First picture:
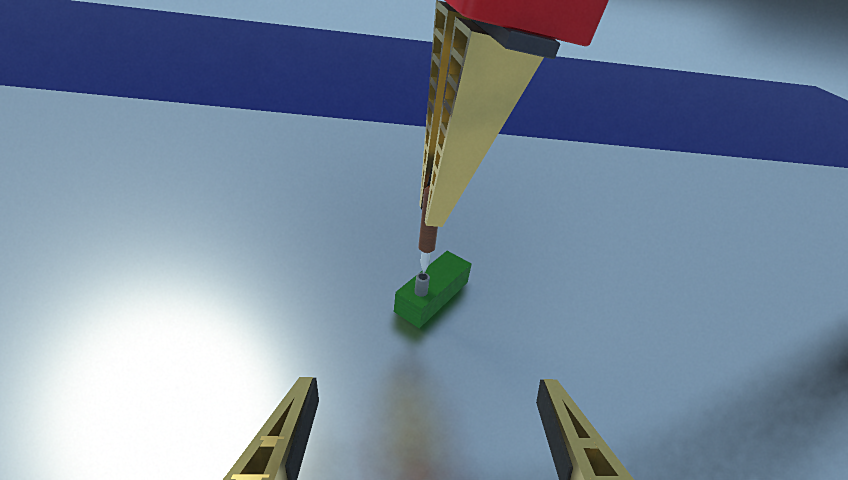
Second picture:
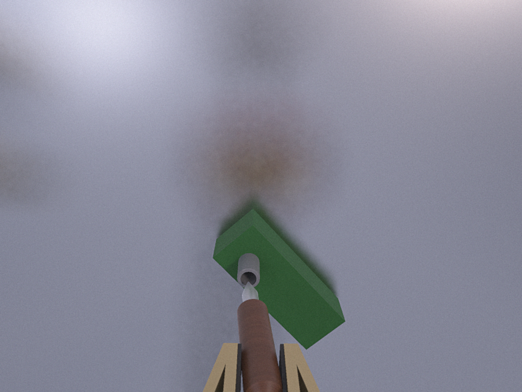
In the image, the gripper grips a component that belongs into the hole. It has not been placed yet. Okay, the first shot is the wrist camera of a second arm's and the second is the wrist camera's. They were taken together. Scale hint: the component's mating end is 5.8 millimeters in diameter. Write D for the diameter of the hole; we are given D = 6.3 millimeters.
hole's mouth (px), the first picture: (423, 276)
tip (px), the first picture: (423, 273)
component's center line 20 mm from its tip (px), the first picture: (426, 247)
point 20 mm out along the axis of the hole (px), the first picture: (426, 252)
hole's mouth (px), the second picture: (248, 278)
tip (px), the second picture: (248, 282)
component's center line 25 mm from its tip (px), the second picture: (253, 320)
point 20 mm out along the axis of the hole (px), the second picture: (247, 307)
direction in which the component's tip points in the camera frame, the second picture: [-0.10, -0.33, 0.94]
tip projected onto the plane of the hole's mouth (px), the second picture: (248, 279)
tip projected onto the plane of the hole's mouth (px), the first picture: (423, 276)
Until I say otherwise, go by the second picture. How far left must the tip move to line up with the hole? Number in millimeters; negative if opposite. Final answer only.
0
